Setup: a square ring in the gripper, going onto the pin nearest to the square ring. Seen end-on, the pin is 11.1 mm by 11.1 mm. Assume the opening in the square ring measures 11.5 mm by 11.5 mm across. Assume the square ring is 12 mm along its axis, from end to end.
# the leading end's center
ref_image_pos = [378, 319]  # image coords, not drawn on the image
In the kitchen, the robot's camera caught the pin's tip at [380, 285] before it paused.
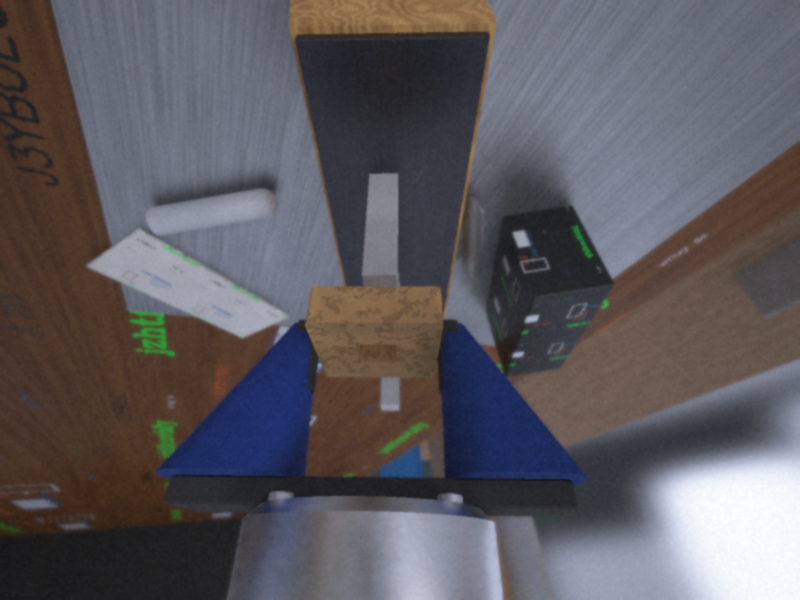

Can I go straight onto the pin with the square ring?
Yes. It's lined up and straight, so slide it straight on.
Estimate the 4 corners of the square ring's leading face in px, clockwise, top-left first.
[309, 285], [441, 285], [432, 346], [330, 346]
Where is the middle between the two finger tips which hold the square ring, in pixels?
[378, 325]
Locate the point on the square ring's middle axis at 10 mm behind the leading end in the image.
[377, 348]
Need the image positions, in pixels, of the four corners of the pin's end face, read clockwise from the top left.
[362, 275], [396, 275], [397, 294], [364, 294]
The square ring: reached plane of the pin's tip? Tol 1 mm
No
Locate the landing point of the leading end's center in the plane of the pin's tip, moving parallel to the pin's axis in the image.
[380, 285]
